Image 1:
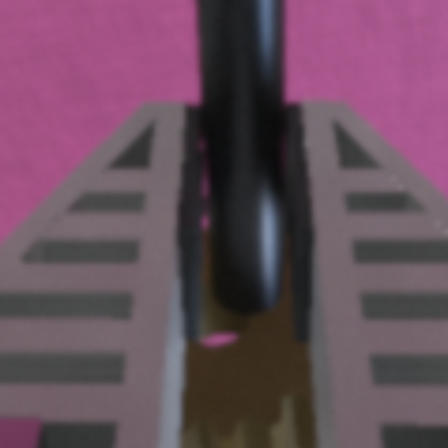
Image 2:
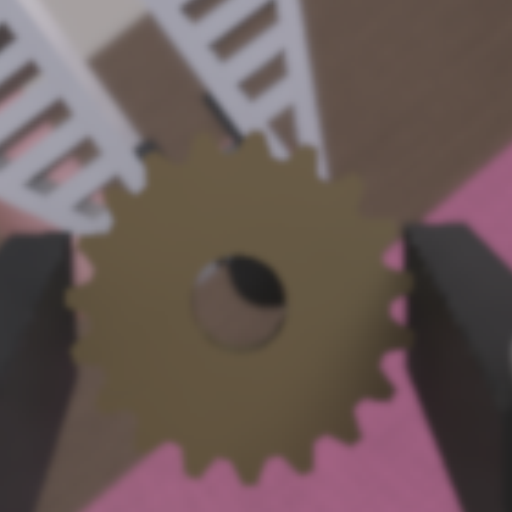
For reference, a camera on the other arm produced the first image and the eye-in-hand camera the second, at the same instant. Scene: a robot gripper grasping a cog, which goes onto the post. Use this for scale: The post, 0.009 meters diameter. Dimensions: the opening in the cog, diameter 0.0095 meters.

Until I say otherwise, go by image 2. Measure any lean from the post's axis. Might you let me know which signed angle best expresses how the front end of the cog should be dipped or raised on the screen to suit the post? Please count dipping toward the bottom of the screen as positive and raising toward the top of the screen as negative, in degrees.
-8°

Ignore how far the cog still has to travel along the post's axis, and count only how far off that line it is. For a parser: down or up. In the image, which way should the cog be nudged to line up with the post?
up

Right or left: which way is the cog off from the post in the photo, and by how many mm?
Left, 3.2 mm

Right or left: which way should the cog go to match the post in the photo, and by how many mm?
Right, 3.2 mm

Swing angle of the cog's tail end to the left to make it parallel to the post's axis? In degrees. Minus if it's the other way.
-1
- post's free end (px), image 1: (247, 282)
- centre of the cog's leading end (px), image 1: (215, 311)
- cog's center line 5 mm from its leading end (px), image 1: (219, 341)
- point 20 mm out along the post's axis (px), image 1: (249, 384)
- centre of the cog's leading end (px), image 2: (239, 298)
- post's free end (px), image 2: (268, 268)
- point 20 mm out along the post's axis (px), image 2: (275, 305)
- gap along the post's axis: 5.3 mm
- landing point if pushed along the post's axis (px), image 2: (238, 288)
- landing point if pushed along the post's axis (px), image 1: (214, 283)

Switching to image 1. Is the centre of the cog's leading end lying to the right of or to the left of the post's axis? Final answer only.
left

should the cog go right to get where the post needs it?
yes
